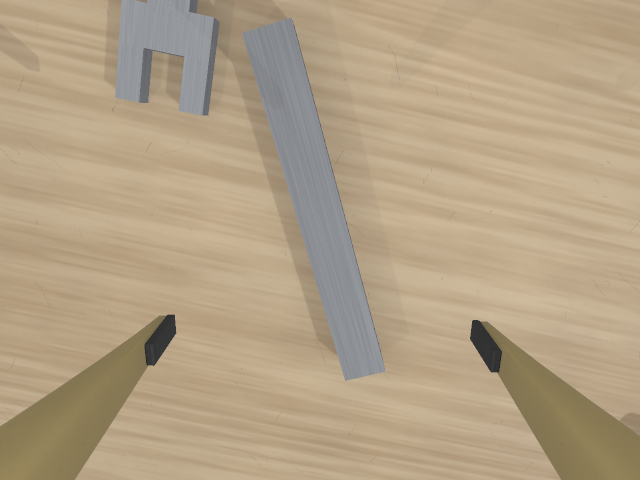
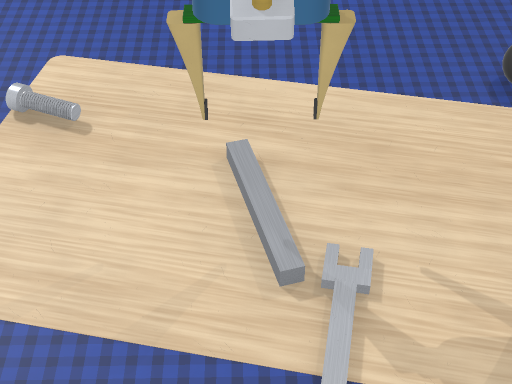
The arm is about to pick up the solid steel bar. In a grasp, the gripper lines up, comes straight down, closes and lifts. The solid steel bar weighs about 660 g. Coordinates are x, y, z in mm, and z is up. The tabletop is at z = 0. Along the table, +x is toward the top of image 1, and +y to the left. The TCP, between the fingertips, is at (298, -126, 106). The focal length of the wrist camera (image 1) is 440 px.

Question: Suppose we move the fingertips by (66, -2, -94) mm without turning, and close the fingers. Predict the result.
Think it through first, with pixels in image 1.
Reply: Open fingertips: (231, 108) and (426, 110)
Their height above the table: 12 mm
Way in: clear.
The fingers overlap it by 8 mm from their tips.
Width at the pads: 23 mm
Once gripped, the pads press on it about 10° from head-on.
Weight: about 660 g
Center of mass: (321, 215), 55 mm horizontally from the middle of where it's gripped
That's more twist than the pads can resist.
Answer: It swings in the fingers, since they grip too far from its center of mass.
